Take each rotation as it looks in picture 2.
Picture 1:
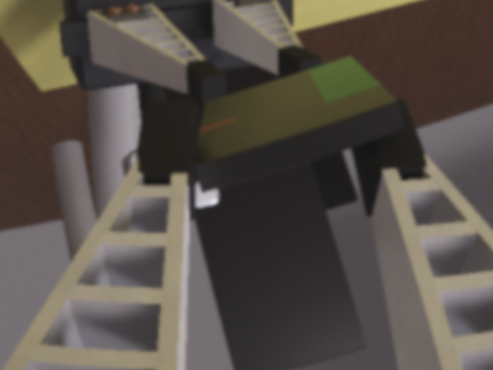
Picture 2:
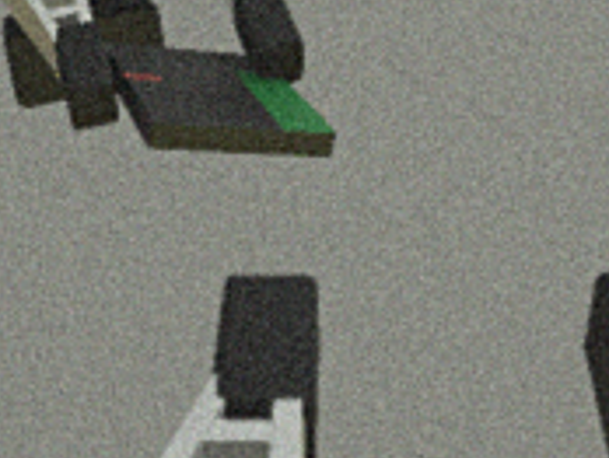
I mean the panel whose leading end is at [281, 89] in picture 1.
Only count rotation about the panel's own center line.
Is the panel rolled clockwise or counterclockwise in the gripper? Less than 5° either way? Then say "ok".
clockwise
